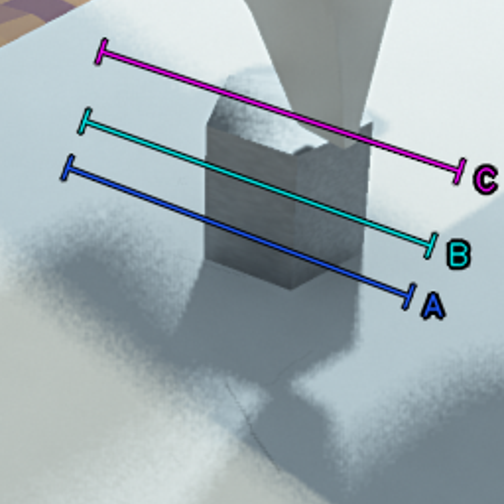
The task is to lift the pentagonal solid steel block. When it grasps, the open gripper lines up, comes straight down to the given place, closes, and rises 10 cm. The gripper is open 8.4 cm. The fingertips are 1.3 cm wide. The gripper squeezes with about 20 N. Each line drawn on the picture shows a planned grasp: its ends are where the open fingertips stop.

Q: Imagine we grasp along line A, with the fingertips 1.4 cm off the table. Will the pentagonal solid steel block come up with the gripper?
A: Yes.
